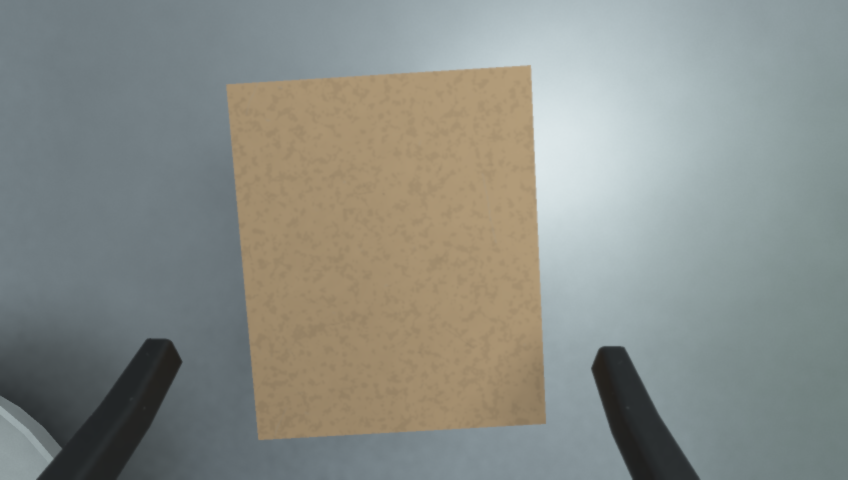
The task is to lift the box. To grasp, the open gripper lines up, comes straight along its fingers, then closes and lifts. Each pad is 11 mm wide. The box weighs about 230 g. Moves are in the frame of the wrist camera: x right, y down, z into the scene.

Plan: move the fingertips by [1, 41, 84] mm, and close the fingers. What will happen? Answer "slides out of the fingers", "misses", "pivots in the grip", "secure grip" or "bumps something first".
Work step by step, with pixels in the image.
Open fingertips: [279, 399] and [526, 403]
Their height above the table: 33 mm
Way in: clear.
Between the pads: nothing. They close 12 mm to the side of it.
Answer: misses

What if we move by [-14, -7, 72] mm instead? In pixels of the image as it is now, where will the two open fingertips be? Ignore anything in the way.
[235, 292] and [498, 297]

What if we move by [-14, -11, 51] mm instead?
[212, 288] and [506, 293]
